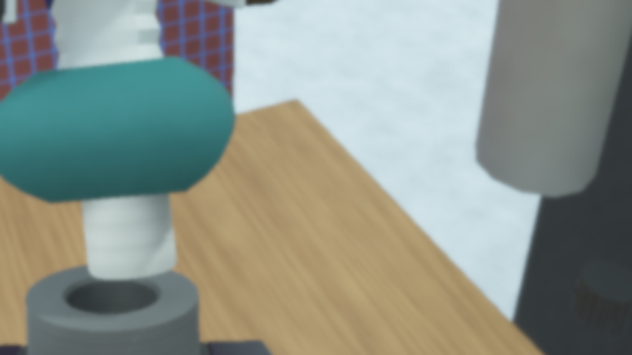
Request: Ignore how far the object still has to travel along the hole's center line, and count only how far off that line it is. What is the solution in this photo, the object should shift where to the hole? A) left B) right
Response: A
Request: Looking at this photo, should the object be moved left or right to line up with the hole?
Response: It should be moved left.
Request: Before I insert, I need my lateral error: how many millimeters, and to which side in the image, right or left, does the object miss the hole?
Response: 3 mm, right
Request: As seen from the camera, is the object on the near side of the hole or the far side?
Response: near
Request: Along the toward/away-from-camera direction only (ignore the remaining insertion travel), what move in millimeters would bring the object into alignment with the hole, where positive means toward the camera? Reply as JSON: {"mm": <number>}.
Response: {"mm": -3}
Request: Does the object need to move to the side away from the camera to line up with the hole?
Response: Yes
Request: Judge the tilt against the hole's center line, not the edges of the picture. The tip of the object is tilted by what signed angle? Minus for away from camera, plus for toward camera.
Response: +9°
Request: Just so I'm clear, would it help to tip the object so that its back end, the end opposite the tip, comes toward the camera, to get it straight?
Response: Yes
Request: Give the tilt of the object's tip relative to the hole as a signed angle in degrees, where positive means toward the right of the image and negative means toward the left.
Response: +4°
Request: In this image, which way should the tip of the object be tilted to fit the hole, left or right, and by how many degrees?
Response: Left, 4 degrees
